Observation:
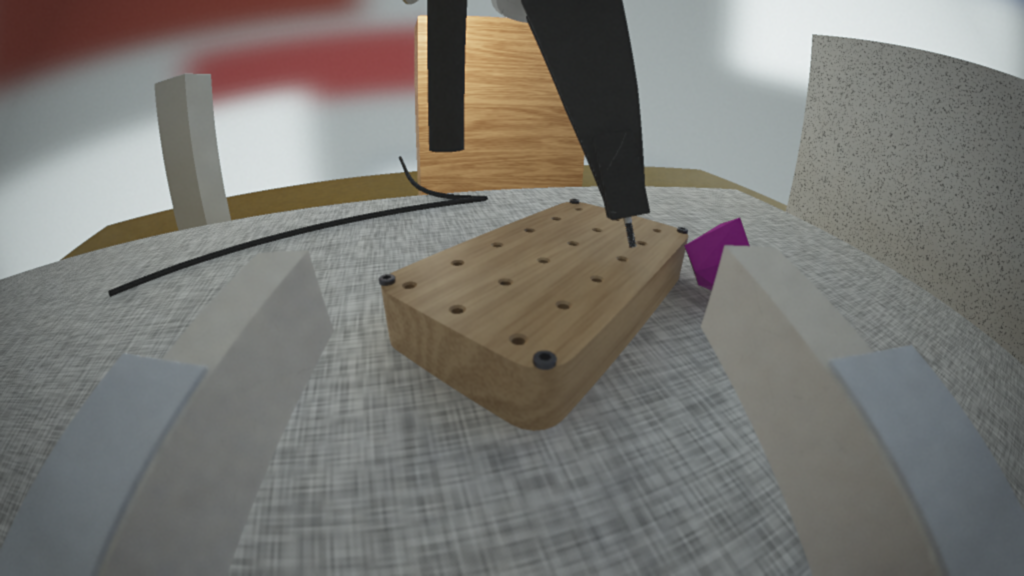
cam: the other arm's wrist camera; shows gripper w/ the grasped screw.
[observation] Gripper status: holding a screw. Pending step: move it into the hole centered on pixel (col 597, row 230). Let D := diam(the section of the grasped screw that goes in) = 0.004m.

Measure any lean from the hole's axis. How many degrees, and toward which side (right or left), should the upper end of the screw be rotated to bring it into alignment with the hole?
19.1° to the right
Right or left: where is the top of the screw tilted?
left
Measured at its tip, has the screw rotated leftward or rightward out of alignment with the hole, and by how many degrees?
Rightward, 19.1°
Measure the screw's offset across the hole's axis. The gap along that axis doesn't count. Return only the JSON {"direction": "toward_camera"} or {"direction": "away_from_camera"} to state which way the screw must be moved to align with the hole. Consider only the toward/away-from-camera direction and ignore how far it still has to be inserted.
{"direction": "away_from_camera"}
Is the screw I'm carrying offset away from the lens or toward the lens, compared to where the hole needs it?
It's offset toward the lens.
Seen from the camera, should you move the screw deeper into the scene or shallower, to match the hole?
Deeper
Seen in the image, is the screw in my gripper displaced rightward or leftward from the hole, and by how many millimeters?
Rightward, 19 mm
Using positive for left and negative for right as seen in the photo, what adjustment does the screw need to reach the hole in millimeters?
+19 mm
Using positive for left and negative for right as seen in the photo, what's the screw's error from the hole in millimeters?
-19 mm
